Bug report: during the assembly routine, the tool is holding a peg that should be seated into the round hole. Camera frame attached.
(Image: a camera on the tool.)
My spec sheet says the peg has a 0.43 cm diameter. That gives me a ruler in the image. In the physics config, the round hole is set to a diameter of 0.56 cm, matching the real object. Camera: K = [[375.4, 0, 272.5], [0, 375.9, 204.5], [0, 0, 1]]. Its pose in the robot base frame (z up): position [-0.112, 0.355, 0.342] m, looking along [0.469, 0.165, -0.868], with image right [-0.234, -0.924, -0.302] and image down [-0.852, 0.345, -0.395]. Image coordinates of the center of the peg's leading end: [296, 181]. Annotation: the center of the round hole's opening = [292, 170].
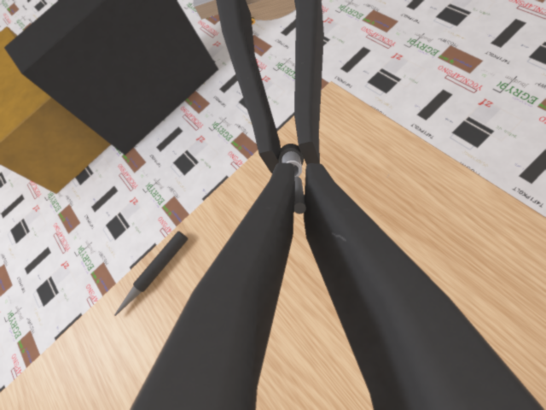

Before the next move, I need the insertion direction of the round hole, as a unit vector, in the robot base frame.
[0.77, 0.00, -0.64]
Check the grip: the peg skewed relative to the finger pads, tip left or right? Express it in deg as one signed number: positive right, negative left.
0
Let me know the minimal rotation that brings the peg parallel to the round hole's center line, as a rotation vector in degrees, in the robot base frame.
[0, 0, 0]
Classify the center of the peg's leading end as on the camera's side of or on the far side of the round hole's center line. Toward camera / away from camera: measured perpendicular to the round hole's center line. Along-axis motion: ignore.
far side
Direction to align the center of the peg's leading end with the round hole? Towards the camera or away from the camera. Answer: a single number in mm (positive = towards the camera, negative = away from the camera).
3.2
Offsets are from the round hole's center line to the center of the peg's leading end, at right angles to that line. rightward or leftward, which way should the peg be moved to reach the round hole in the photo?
leftward
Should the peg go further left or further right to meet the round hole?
left
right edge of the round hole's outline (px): [298, 169]
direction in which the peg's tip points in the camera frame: [0.02, -0.40, 0.92]
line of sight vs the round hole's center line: 18 degrees
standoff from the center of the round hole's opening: 5.2 mm
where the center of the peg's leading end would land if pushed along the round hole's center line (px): [296, 177]
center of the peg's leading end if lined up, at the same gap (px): [292, 174]
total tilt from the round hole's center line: 0 degrees
